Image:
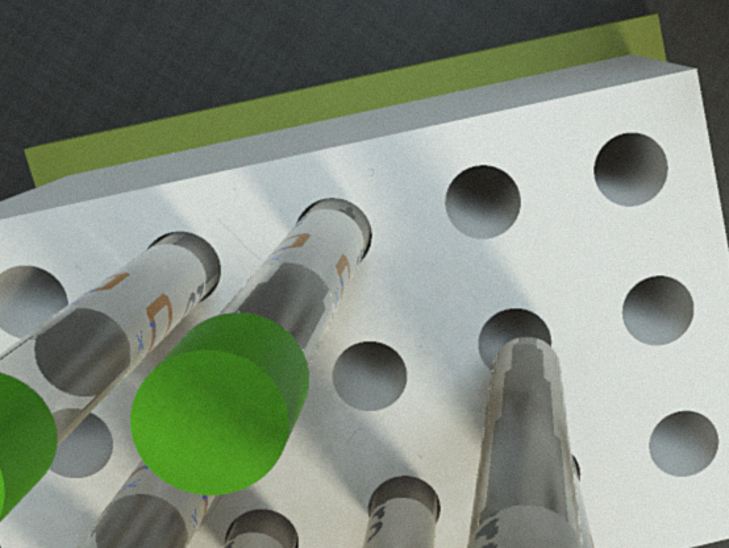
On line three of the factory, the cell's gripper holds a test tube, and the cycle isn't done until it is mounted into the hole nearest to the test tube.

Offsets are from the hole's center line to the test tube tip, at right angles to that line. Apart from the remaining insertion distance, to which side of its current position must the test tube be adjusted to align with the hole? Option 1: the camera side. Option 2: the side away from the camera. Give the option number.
1

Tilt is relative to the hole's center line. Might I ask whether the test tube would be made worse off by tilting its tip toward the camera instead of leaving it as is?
No

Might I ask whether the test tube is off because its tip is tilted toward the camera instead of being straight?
No

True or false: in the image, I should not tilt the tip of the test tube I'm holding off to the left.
False

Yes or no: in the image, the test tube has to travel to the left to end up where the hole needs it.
Yes
